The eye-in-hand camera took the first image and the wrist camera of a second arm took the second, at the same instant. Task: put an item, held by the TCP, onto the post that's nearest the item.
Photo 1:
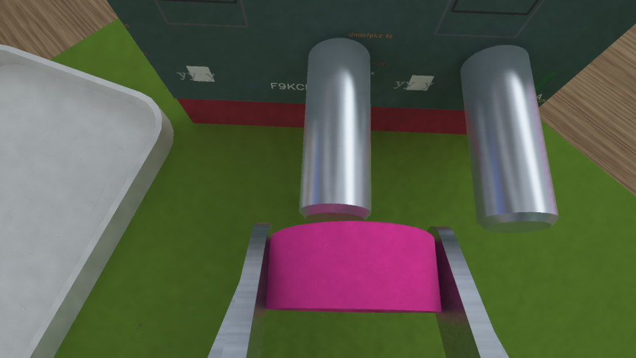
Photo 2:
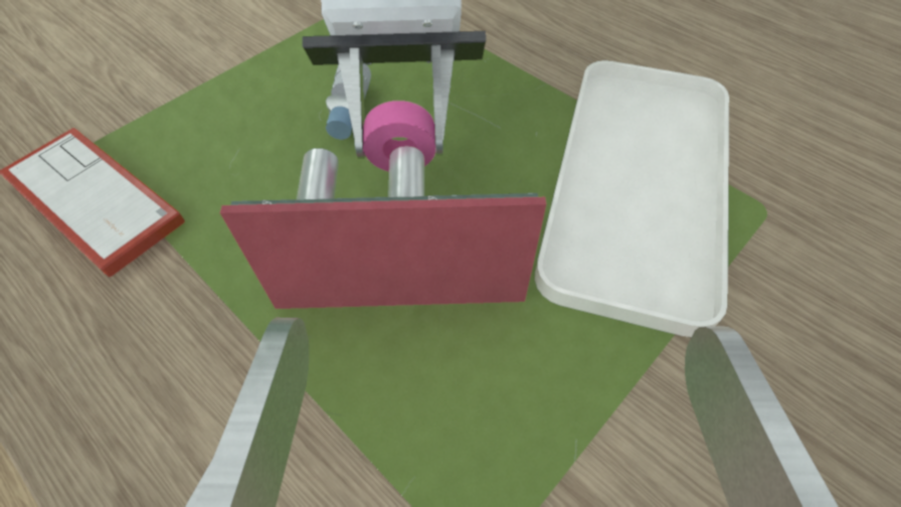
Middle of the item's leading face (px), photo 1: (350, 241)
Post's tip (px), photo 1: (334, 219)
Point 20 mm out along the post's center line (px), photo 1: (332, 308)
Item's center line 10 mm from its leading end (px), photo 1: (351, 285)
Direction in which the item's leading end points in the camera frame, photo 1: [0.02, -0.93, 0.37]
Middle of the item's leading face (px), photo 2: (399, 149)
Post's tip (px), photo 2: (407, 156)
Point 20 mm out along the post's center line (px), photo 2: (407, 129)
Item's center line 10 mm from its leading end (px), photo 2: (399, 135)
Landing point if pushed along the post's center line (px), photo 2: (399, 156)
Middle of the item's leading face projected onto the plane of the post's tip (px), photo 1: (350, 220)
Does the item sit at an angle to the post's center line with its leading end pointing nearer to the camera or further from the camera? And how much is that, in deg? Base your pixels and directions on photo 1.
2 degrees further
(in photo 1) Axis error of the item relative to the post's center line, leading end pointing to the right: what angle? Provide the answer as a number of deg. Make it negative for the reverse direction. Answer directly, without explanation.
-1
